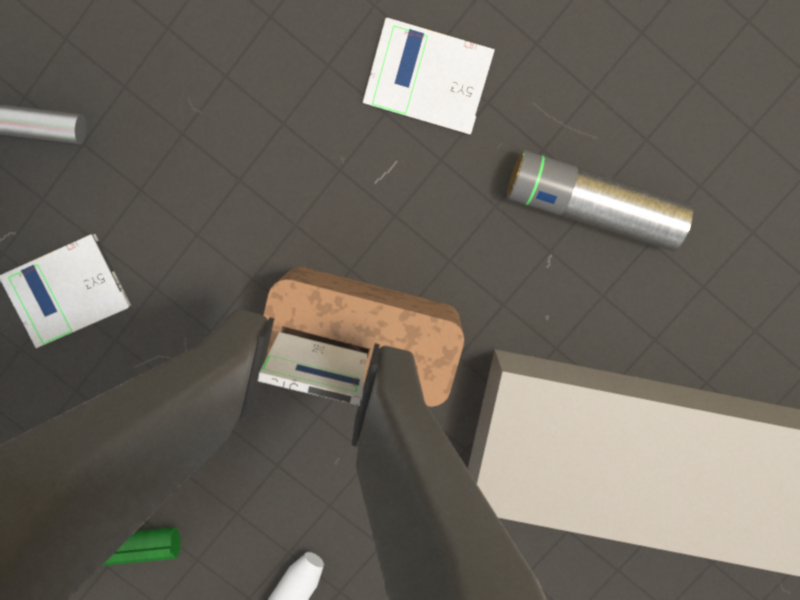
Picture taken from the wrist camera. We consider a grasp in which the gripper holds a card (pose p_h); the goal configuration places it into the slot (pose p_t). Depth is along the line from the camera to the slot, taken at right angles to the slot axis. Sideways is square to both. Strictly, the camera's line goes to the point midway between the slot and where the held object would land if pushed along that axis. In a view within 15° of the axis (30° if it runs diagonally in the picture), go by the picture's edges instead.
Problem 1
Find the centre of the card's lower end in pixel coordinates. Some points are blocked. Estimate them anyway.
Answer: [322, 346]
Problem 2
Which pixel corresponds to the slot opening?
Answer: [324, 342]
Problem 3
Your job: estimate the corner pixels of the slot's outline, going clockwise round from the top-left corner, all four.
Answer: [282, 326], [369, 349], [367, 358], [280, 335]
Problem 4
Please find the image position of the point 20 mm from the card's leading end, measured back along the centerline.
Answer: [315, 371]
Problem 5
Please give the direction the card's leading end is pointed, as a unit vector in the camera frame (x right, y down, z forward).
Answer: [0.00, -0.25, 0.97]
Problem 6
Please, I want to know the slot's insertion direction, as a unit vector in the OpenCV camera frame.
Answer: [0.03, -0.18, 0.98]
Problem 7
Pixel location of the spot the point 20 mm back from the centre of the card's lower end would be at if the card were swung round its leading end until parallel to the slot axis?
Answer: [312, 366]
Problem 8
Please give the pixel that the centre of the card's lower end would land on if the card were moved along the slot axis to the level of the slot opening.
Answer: [324, 341]
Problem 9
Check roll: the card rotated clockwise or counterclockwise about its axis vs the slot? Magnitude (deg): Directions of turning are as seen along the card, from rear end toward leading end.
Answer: 0.0 degrees
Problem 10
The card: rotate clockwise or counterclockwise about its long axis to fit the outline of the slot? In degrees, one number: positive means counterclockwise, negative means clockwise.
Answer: 0.0
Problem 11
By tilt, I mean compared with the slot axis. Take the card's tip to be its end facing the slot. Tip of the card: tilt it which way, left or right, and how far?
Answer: 3.1° to the right
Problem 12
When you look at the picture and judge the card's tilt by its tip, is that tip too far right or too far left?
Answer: The tip is too far left.
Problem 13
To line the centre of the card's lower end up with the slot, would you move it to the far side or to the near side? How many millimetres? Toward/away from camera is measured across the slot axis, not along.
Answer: Far side, 0.2 mm
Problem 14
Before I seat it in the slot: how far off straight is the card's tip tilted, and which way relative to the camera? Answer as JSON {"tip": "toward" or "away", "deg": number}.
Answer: {"tip": "toward", "deg": 3.0}
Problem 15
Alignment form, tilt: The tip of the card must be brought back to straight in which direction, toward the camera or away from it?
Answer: The tip must be brought back 3.0° away from the camera.
